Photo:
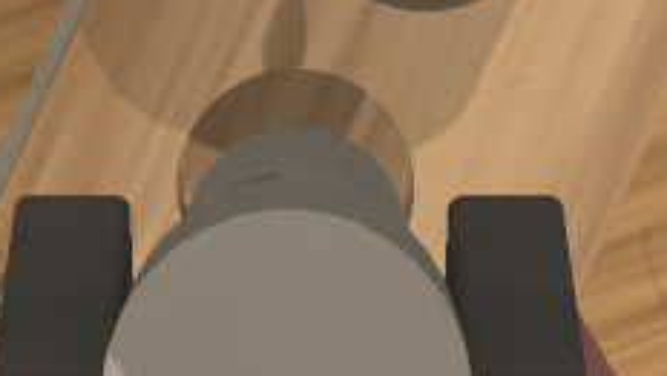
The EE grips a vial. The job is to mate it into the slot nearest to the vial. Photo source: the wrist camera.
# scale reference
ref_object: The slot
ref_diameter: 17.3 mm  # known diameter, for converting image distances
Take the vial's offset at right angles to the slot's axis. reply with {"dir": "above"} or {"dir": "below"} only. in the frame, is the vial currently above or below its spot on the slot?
{"dir": "below"}
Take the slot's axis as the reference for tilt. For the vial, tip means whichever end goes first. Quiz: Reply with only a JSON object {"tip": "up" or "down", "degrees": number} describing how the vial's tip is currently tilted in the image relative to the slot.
{"tip": "down", "degrees": 6}
